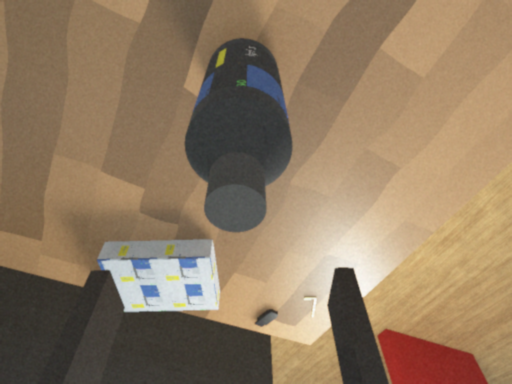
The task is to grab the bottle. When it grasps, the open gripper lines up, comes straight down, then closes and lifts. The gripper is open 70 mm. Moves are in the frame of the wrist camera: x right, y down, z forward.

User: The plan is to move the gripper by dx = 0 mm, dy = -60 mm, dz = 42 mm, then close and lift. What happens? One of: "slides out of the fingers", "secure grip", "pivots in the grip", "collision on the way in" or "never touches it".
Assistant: never touches it
